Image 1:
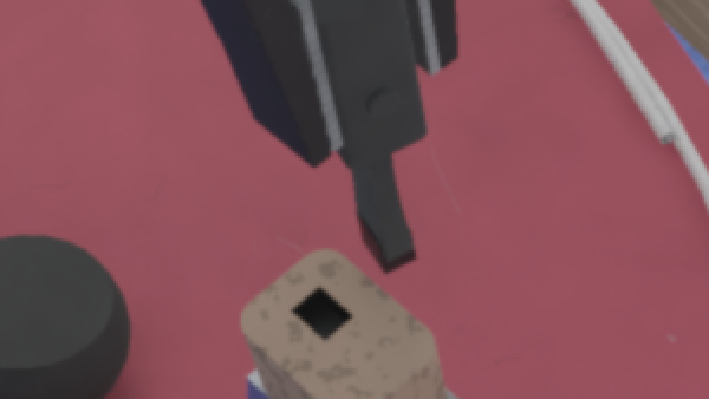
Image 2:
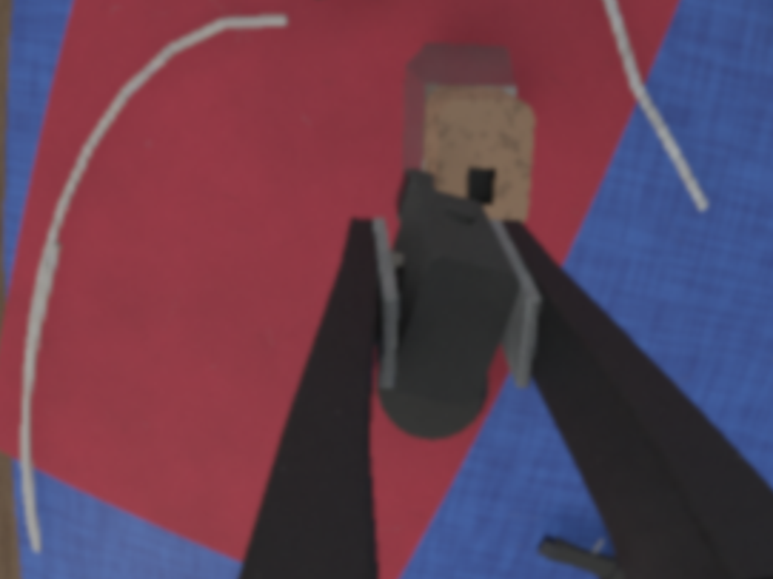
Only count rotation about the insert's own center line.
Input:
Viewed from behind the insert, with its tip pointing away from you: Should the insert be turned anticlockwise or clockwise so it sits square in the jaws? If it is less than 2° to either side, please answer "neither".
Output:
anticlockwise

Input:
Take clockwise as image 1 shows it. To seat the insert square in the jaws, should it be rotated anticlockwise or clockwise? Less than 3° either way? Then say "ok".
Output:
anticlockwise

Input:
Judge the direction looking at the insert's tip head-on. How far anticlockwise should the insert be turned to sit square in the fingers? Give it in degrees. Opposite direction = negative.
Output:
-14
